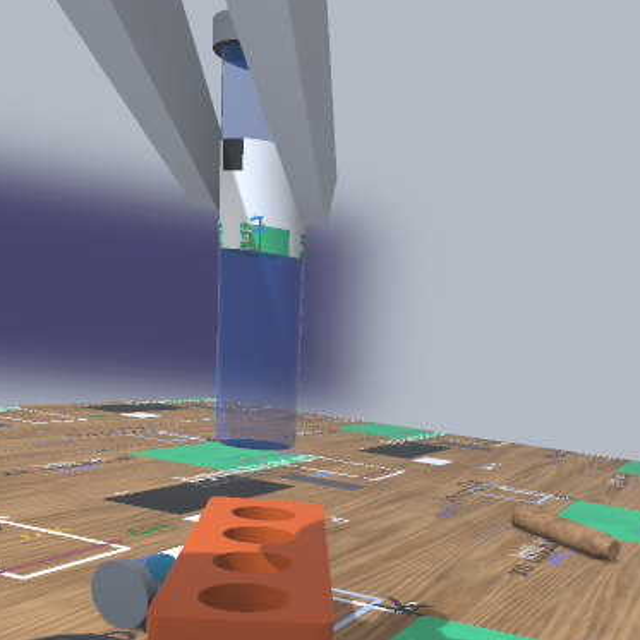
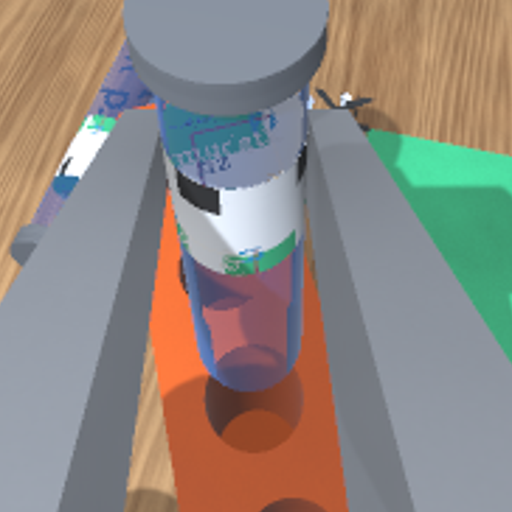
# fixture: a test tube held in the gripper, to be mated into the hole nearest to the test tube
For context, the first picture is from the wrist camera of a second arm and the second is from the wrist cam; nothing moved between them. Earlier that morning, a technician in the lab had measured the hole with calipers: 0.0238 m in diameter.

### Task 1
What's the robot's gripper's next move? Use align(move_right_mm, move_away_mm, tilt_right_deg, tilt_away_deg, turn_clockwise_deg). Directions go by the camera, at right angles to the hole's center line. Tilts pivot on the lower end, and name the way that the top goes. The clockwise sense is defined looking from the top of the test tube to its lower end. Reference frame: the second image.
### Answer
align(0.0, 0.6, 0, 0, 0)
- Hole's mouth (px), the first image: x=253, y=561
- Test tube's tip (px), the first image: x=255, y=444
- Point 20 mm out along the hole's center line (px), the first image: x=255, y=495
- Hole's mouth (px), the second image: x=253, y=396
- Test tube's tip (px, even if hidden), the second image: x=249, y=336
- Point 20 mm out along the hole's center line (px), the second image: x=251, y=362
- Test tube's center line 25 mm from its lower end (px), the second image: x=245, y=280
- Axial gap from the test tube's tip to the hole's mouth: 35 mm
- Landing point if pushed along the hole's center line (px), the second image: x=254, y=398
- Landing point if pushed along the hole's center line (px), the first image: x=252, y=562

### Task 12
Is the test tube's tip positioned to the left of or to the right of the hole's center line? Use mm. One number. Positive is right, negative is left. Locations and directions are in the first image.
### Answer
0
